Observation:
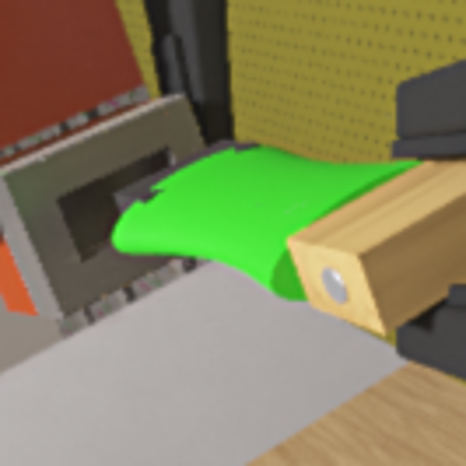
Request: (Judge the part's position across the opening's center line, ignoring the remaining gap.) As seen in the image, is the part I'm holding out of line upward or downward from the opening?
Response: upward

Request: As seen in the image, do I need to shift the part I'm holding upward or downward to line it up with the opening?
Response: downward

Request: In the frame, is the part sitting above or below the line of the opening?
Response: Above

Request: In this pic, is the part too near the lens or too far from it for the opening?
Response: Too far

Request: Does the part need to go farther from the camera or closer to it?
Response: Closer to the camera, by 3.0 mm.

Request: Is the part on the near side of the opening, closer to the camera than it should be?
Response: No

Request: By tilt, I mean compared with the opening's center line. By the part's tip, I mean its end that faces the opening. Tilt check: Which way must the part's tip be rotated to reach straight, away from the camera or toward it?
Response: The tip must be rotated 3° toward the camera.

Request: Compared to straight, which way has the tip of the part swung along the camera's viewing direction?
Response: Away from the camera

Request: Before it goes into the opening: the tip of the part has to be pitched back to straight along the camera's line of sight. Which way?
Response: Toward the lens

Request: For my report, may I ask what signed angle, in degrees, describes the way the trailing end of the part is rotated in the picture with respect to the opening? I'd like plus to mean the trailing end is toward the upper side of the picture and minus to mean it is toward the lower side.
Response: -5°

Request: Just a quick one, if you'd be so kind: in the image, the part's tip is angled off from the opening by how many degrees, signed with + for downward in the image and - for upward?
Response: -5°

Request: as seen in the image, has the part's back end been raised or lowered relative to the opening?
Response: it's been lowered.
